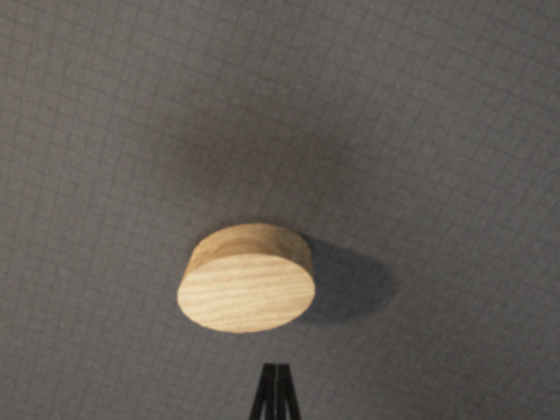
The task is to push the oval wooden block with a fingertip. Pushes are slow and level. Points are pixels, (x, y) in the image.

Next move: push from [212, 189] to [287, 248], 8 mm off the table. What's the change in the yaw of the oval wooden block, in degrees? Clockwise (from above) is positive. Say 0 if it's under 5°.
29
